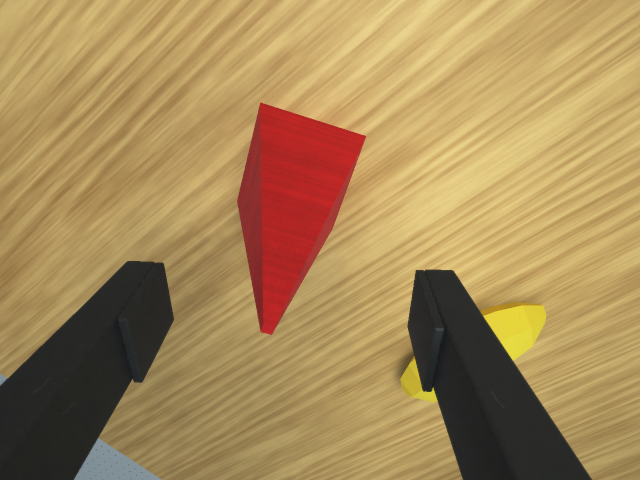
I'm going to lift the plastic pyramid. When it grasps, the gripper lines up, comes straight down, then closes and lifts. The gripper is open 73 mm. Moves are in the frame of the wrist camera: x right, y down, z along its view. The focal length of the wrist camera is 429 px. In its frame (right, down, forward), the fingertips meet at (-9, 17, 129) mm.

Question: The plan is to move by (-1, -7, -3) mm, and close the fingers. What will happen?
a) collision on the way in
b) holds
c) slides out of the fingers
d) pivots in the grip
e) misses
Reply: b

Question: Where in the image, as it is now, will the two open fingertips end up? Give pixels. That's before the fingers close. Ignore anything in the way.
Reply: (164, 268) and (411, 275)

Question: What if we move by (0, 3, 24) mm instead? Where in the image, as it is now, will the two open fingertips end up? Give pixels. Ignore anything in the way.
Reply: (193, 293) and (396, 299)

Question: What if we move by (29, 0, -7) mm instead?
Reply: (260, 294) and (517, 302)

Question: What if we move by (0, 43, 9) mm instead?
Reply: (179, 419) and (404, 426)

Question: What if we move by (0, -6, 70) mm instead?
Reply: (222, 260) and (378, 265)
